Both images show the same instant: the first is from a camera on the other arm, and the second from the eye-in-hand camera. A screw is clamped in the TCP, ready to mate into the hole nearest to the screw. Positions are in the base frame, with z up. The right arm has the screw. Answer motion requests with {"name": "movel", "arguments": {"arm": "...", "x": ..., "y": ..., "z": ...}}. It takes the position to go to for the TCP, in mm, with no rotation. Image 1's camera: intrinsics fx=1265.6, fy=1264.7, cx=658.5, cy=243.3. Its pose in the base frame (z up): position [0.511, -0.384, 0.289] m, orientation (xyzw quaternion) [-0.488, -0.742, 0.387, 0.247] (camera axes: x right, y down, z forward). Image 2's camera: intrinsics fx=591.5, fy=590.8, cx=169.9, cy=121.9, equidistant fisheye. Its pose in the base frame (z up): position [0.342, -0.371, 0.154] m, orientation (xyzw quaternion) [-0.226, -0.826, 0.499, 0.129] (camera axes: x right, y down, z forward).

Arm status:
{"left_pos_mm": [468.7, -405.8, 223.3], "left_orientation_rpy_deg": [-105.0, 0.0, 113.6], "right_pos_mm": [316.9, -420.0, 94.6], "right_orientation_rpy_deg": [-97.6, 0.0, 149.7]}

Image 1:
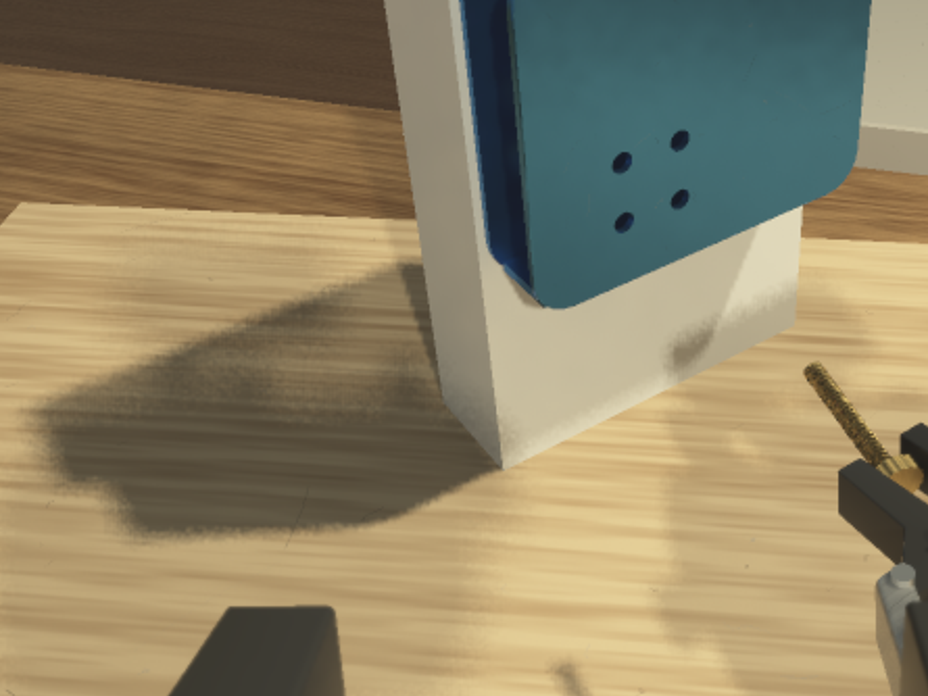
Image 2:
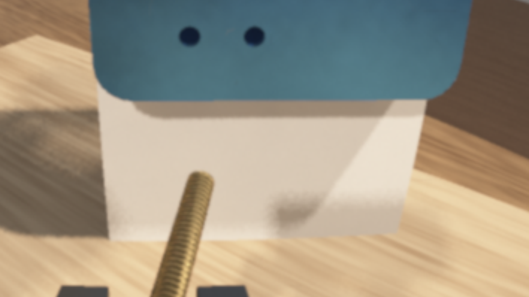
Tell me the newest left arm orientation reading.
[-105.0, 0.0, 113.6]
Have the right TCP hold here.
{"name": "movel", "arguments": {"arm": "right", "x": 316.9, "y": -420.0, "z": 94.6}}
